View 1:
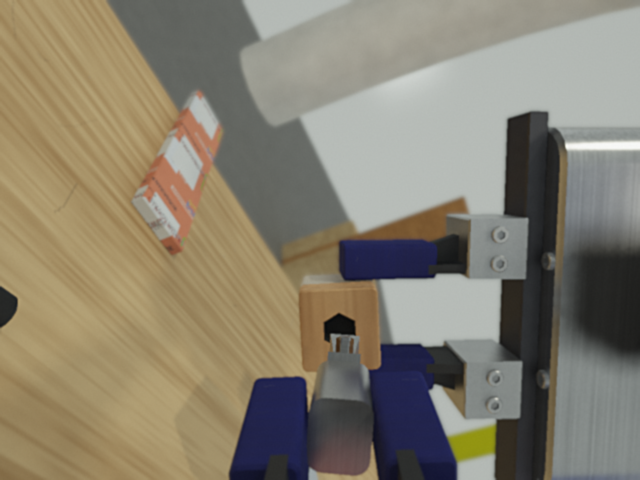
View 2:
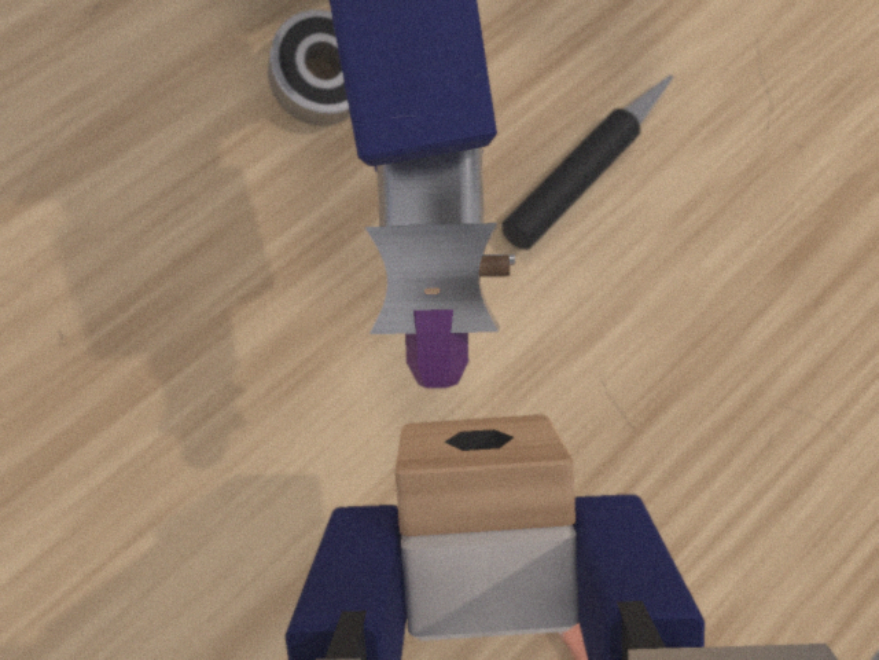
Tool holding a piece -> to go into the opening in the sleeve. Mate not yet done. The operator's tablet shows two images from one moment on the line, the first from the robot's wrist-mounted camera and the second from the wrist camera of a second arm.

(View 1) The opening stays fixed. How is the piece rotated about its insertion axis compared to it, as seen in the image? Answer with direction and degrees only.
clockwise 6 degrees
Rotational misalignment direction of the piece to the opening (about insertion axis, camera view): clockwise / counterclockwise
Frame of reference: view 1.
clockwise
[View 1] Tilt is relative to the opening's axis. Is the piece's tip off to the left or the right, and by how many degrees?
The right, 2°
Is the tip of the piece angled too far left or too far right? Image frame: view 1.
Too far right
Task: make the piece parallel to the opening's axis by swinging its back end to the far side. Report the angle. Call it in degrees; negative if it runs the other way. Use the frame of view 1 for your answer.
2
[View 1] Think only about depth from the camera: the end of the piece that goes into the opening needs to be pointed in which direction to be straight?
Toward the camera
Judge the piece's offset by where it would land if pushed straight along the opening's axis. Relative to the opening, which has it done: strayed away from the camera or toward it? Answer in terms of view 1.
away
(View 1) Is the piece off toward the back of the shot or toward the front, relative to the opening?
Toward the back
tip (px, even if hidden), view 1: (343, 360)
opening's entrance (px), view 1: (339, 330)
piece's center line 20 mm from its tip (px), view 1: (341, 390)
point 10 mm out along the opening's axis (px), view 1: (340, 342)
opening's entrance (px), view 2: (479, 439)
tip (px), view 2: (437, 384)
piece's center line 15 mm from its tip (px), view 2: (434, 274)
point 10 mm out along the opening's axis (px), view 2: (474, 369)
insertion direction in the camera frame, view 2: [0.07, 0.99, 0.16]
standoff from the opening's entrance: 8.3 mm
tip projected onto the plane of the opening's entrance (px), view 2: (442, 443)
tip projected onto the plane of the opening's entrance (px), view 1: (342, 349)
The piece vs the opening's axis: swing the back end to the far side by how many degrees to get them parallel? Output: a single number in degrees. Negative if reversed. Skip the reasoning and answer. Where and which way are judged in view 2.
-2
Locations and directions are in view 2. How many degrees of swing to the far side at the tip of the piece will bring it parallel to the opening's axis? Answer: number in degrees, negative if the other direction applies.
2
